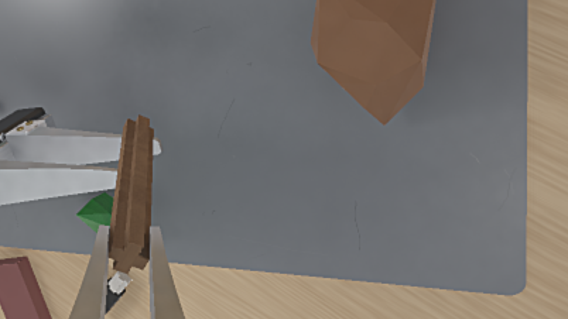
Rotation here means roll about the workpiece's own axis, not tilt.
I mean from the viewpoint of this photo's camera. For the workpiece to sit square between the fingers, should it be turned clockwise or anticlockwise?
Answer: Anticlockwise
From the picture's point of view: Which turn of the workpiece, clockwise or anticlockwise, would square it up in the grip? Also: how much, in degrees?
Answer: 23 degrees anticlockwise
